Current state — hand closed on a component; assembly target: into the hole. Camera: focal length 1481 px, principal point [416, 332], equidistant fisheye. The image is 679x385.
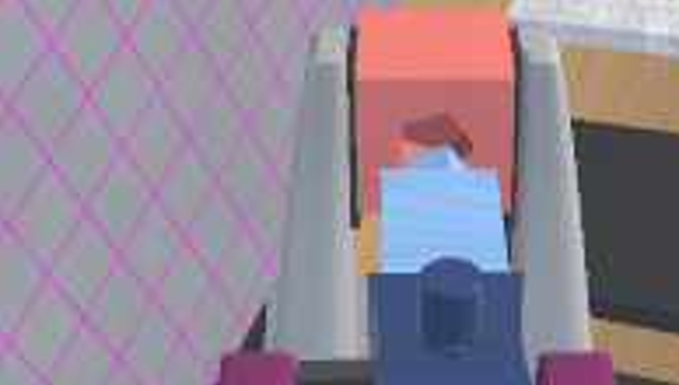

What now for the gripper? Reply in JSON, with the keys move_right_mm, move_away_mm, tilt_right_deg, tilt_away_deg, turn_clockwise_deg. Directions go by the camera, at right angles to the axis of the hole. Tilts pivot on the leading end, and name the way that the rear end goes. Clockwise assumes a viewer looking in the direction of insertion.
{"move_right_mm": 0.0, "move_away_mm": 4.1, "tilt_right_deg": -2, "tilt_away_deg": -4, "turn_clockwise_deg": 0}
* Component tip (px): [435, 173]
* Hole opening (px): [434, 147]
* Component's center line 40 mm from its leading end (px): [449, 371]
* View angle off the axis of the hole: 29°
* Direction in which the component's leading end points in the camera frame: [-0.03, -0.64, 0.77]
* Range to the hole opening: 21.2 cm
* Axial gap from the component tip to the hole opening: 15 mm
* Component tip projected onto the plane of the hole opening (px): [434, 122]
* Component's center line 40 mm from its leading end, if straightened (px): [439, 354]
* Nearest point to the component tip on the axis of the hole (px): [435, 199]
